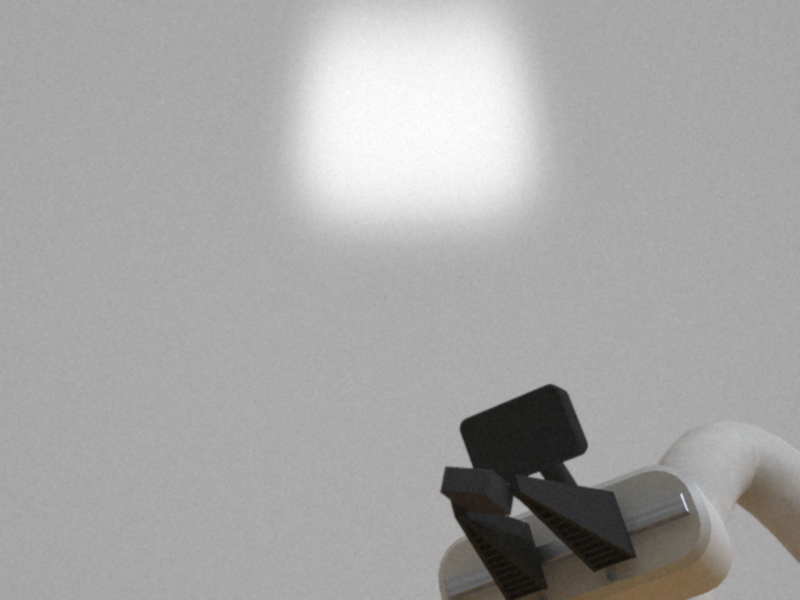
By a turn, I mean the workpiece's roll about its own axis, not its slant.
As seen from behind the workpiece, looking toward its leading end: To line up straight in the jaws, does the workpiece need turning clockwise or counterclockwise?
Clockwise

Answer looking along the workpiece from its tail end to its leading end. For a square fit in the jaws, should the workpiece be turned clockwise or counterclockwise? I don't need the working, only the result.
Clockwise
